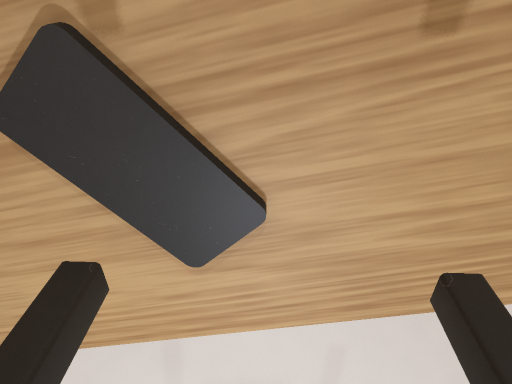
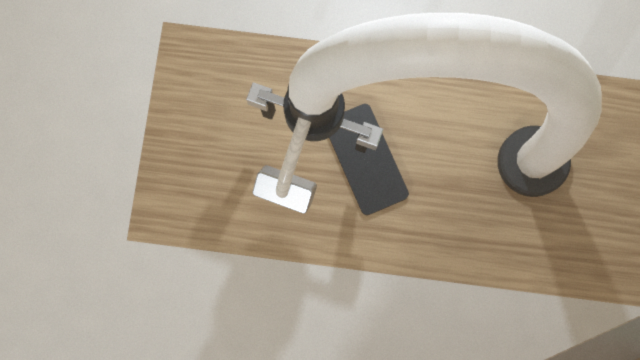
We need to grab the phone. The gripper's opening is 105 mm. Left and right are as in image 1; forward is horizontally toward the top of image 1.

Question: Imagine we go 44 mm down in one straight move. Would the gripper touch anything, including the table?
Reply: No.
